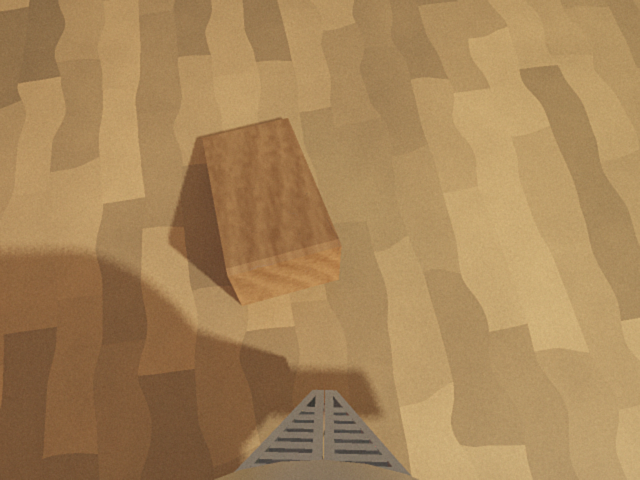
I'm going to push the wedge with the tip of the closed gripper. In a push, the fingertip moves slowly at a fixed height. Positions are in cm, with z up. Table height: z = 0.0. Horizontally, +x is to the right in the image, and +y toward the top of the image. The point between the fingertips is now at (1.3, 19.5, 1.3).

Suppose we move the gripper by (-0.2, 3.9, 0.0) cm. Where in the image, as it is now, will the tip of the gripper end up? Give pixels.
(318, 249)

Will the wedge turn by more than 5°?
Yes.
